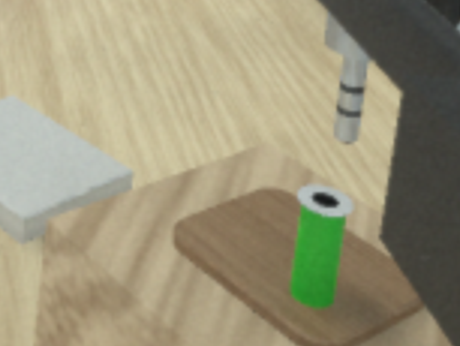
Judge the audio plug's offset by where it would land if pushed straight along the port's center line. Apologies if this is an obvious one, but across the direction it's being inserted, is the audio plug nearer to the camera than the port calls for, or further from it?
nearer
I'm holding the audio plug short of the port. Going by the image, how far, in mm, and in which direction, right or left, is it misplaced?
1.5 mm, right
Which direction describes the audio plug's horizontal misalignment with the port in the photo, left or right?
Right
